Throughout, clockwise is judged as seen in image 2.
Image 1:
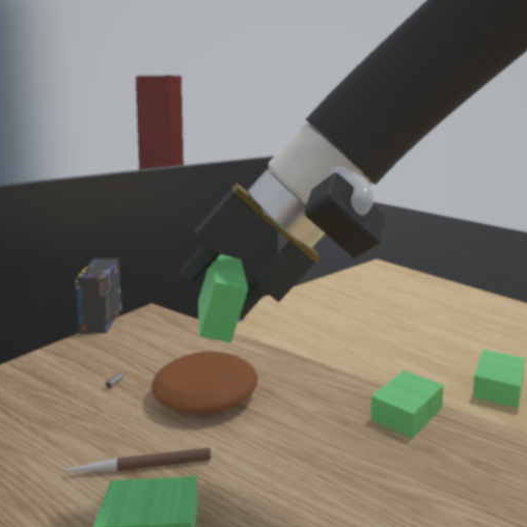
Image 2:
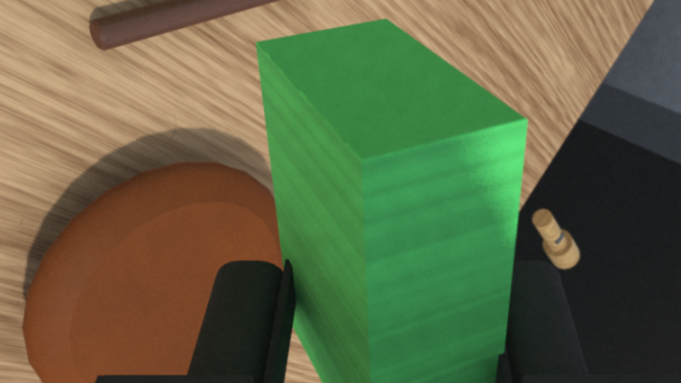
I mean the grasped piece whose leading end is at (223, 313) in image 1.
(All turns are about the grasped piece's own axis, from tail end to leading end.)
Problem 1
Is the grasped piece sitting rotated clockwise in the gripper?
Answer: No
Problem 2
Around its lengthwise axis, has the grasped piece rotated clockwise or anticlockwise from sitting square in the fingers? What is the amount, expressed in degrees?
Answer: 25.5° anticlockwise
